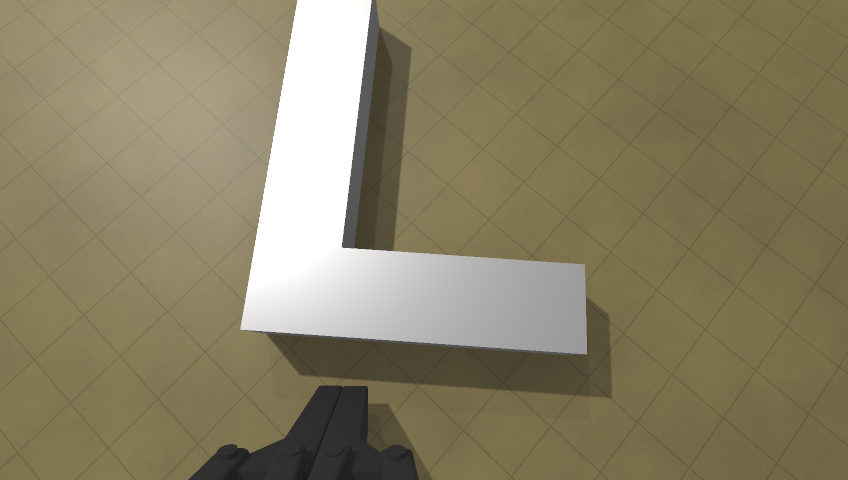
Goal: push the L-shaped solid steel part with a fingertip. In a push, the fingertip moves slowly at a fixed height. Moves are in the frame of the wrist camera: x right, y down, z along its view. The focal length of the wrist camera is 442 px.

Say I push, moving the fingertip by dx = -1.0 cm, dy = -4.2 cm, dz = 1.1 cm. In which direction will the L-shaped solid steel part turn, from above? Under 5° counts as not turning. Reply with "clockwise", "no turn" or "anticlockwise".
clockwise

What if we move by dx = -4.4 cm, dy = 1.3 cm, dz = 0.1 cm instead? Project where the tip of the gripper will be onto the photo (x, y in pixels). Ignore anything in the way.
(213, 445)
